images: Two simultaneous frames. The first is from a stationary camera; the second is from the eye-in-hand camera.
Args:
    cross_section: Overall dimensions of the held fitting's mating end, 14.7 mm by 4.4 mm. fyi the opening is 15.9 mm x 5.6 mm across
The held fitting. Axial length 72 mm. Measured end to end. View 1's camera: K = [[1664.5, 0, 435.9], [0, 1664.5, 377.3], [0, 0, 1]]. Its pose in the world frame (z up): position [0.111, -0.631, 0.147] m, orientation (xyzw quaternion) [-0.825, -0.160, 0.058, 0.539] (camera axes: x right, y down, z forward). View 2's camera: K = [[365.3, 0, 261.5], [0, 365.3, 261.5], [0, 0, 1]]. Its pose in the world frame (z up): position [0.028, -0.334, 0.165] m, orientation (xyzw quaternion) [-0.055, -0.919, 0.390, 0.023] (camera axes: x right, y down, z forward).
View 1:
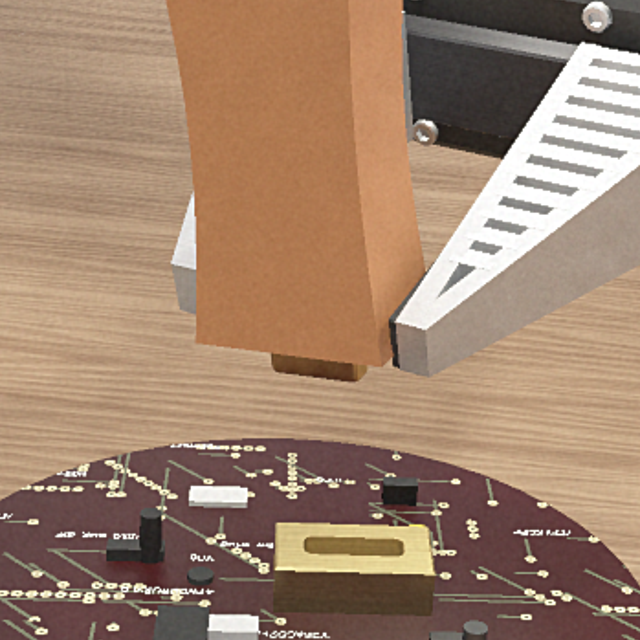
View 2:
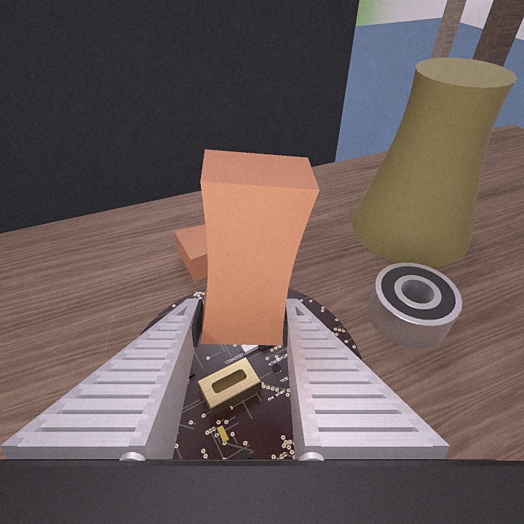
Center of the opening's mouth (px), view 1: [354, 546]
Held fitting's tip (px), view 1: [320, 371]
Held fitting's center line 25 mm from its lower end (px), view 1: [305, 214]
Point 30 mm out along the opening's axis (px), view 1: [365, 374]
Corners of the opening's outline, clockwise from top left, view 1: [303, 535], [403, 538], [405, 556], [303, 553]
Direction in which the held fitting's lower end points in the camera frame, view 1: [0.05, 0.90, 0.42]
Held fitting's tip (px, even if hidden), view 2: [240, 335]
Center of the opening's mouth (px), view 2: [229, 380]
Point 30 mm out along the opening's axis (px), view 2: [224, 343]
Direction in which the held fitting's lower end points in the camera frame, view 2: [-0.11, 0.76, 0.64]
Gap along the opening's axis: 30.1 mm
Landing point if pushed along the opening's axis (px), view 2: [242, 374]
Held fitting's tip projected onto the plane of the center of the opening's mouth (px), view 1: [310, 544]
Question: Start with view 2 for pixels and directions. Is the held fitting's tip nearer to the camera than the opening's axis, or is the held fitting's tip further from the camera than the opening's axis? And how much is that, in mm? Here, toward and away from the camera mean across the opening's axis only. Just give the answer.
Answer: 2.5 mm further
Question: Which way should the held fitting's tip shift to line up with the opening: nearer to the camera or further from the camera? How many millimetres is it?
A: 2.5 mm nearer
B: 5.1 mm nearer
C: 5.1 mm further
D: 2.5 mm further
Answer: A
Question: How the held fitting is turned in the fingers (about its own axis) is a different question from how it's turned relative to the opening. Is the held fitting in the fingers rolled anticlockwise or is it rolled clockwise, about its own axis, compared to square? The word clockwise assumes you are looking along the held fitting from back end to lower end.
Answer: Anticlockwise
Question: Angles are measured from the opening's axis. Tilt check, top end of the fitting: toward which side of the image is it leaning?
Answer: Right
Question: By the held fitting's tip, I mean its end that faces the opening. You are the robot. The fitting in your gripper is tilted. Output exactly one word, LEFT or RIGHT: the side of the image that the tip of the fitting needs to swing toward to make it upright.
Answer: RIGHT
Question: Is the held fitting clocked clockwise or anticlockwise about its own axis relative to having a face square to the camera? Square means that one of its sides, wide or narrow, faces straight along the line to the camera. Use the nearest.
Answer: Anticlockwise
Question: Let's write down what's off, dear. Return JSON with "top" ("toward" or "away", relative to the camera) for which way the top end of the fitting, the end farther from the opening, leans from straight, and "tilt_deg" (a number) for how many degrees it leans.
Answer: {"top": "away", "tilt_deg": 3}
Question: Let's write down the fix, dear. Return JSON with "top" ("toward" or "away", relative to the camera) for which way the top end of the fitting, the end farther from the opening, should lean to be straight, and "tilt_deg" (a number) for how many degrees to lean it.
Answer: {"top": "toward", "tilt_deg": 3}
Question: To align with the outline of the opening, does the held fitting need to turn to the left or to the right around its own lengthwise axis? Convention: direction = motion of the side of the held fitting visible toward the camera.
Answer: Right
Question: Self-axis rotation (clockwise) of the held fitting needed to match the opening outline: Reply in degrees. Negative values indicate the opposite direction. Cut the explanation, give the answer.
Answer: -27
